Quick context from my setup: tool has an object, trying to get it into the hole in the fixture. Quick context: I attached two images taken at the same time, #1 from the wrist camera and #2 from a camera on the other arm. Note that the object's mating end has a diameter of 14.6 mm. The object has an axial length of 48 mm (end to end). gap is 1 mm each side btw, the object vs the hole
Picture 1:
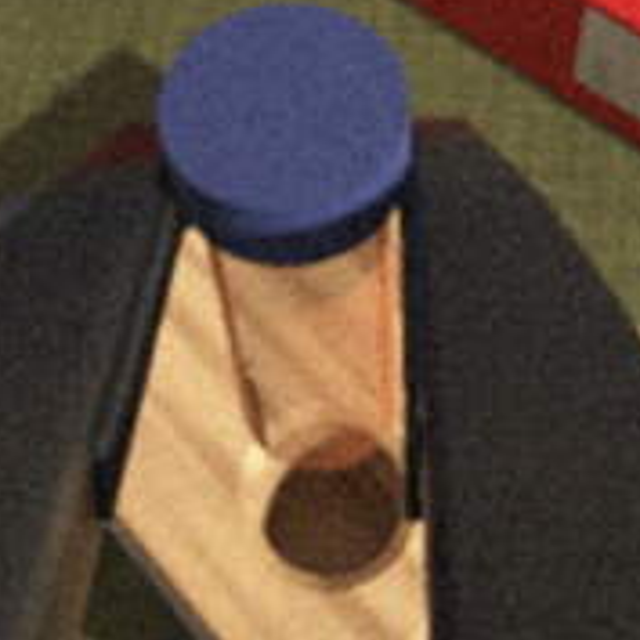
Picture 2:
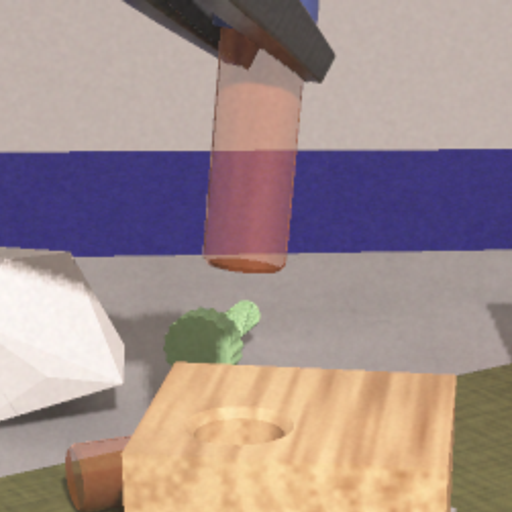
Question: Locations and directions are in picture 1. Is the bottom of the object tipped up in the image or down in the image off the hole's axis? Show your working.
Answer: Bottom at (319, 398)
30 mm back along its center line: (299, 232)
If it were straight, that would be at (299, 276)
The difference has a component of 45.5 px up in the image
At about 12.33 px/mm, that's 45.5 / 12.33 = 3.7 mm
Its tail end leans asin(3.7 / 30) = 7° that way, so its bottom points down in the image
So: down
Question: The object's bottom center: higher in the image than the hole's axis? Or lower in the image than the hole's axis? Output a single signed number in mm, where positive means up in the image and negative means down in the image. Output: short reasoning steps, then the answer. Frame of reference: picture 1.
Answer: Bottom at (319, 398), hole at (328, 492)
Gap along the axis ≈ 29.9 mm
Pushed straight in, it lands at (333, 482)
Its miss has a component of 9.5 px up in the image
Scale that way ≈ 9.57 px/mm
Offset = 9.5 / 9.57 = 1.0 mm
So: +1.0
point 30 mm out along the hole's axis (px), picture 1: (313, 408)
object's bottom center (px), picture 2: (243, 265)
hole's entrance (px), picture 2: (239, 425)
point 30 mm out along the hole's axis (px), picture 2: (237, 265)
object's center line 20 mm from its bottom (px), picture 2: (253, 151)
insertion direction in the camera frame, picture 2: [-0.03, 0.92, 0.39]
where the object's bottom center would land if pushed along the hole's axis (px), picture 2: (245, 424)
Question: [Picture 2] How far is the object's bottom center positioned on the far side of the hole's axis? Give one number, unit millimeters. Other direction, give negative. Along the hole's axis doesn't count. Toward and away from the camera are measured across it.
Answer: +0.1
